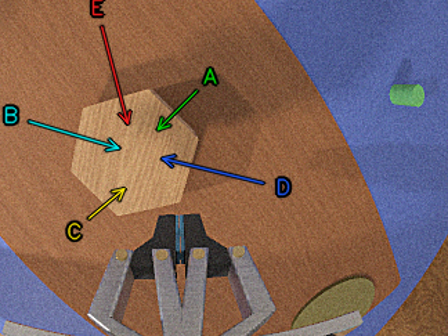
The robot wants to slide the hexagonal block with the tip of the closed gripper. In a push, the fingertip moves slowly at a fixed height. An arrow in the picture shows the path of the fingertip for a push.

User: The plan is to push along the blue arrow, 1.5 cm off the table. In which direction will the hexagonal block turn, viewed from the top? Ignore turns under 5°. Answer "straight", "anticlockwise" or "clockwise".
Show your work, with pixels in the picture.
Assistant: The push goes from (263, 183) to (162, 158).
In the picture, it goes mostly left.
The center of mass is at (134, 151).
The push's line passes through the center of mass.
Pushing left, through the center of mass, slides it with almost no turn.
Answer: straight
